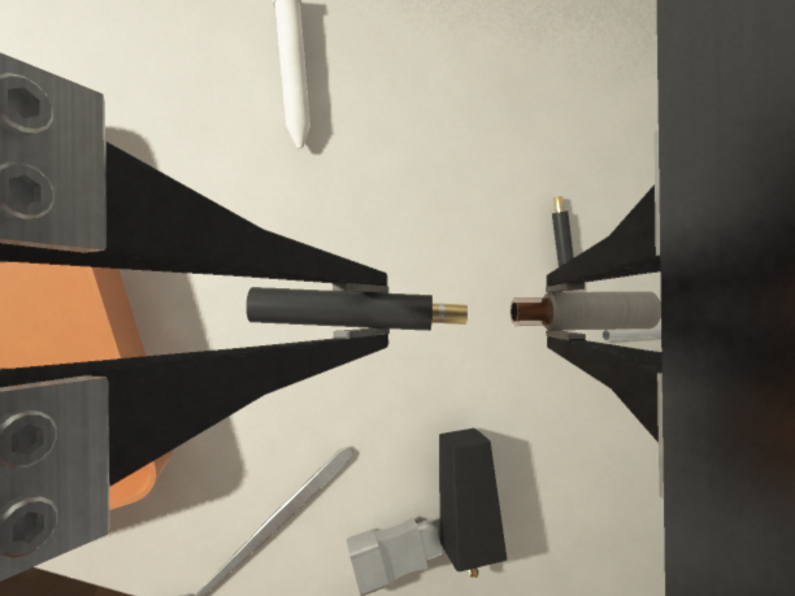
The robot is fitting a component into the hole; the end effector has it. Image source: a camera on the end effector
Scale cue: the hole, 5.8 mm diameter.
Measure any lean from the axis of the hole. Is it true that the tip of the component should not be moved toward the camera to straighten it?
Yes
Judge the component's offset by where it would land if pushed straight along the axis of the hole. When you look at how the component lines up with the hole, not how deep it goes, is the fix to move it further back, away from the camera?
Yes
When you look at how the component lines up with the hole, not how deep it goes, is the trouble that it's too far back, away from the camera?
No
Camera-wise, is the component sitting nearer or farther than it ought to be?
nearer
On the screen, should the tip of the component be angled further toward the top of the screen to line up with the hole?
Yes
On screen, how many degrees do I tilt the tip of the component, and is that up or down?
3°, up
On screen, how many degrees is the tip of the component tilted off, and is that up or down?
3°, down
